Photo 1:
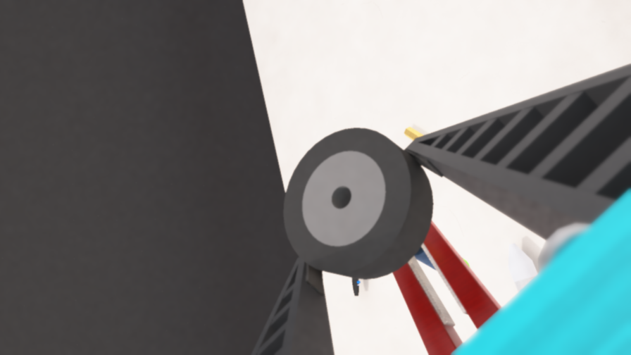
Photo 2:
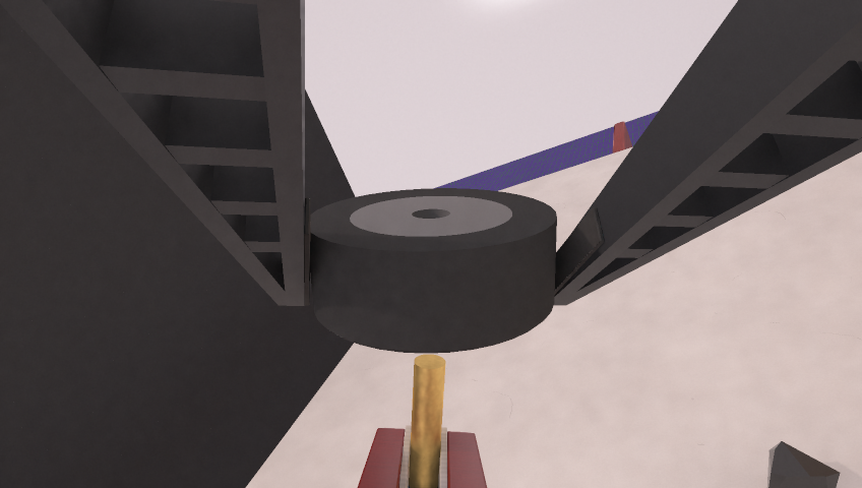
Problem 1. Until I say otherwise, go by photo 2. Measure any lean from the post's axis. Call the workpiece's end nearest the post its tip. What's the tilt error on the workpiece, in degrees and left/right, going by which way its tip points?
4.5° right
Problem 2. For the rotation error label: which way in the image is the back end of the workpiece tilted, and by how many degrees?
Left, 4.5°
